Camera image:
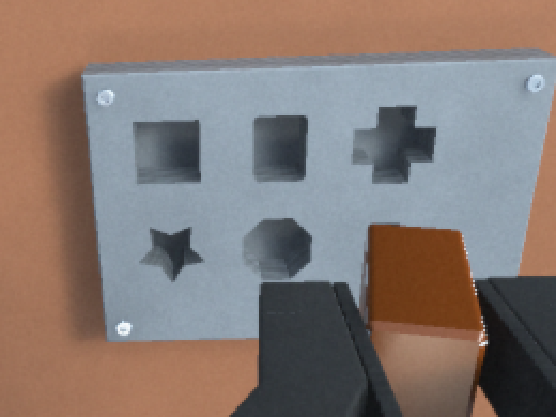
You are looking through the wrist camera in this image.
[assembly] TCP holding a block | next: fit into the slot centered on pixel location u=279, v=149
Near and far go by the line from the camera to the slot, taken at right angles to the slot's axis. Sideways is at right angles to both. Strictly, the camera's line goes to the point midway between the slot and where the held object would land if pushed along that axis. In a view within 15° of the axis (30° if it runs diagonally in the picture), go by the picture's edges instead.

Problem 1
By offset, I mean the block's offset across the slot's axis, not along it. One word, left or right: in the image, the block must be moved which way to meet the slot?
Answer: left
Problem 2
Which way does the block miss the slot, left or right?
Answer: right
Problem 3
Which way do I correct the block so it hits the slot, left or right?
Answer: left
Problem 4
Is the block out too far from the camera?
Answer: No
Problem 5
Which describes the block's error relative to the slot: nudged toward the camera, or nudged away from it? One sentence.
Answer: It's nudged toward the camera.
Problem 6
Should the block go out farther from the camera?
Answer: Yes
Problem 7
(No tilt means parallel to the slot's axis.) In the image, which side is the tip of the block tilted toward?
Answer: Right
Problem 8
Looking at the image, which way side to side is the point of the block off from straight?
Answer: Right
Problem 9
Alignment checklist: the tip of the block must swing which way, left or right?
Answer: left
